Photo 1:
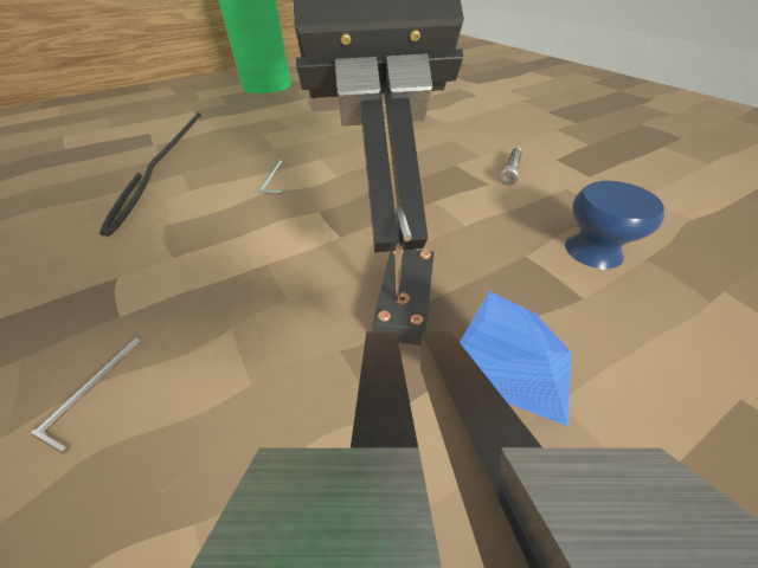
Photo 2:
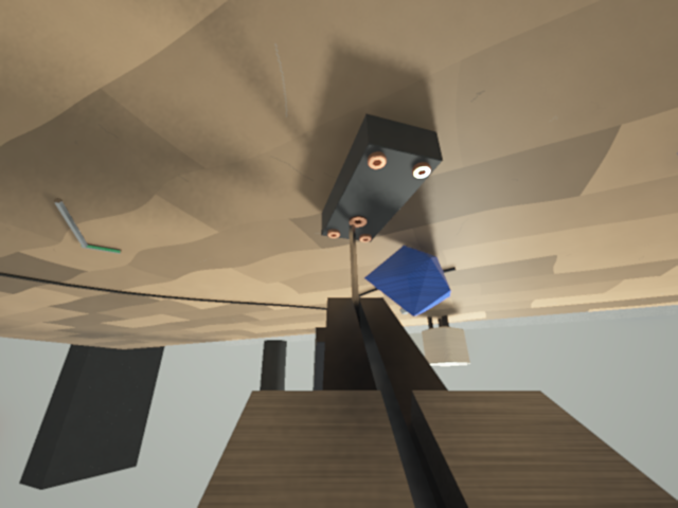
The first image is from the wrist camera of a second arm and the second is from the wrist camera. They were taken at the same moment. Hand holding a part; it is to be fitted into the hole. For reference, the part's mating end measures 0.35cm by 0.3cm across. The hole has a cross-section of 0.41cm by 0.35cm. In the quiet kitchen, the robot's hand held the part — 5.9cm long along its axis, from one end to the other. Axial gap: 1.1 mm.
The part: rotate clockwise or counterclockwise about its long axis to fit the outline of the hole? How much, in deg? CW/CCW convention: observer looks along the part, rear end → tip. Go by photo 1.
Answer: Hard to tell from this view: probably between 52.0° clockwise and 7.0° counterclockwise. I'd look again from closer, or from another side.

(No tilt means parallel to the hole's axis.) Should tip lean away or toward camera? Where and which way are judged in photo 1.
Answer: away

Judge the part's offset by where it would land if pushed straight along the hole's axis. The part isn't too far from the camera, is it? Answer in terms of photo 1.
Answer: No, it isn't.
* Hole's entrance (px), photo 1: [402, 298]
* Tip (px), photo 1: [397, 298]
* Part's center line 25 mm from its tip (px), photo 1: [398, 265]
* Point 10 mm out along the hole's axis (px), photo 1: [402, 285]
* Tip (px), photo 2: [352, 225]
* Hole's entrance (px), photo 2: [357, 222]
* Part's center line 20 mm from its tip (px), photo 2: [353, 262]
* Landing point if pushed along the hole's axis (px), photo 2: [351, 223]
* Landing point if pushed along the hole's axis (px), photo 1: [397, 300]
